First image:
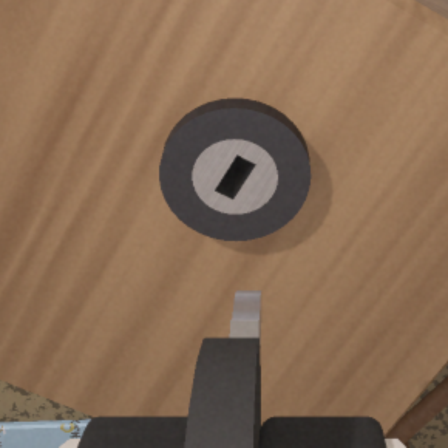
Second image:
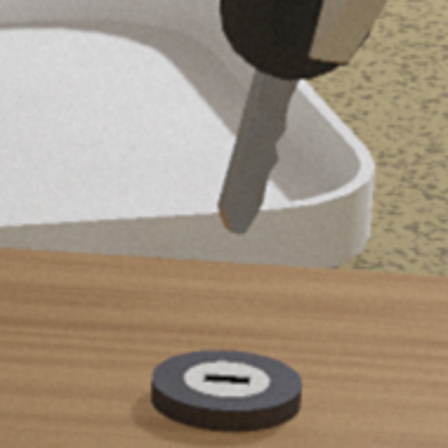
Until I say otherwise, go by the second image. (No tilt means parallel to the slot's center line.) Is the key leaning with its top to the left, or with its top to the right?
Top to the right
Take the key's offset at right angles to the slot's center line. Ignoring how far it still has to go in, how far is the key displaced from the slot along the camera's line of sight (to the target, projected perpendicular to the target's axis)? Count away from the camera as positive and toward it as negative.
-3.0 mm
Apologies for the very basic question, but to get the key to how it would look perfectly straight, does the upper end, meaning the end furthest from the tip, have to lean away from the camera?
No
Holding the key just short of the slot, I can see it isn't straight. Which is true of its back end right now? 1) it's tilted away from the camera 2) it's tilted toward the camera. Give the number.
1
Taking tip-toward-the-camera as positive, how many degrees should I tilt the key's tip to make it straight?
-8 degrees
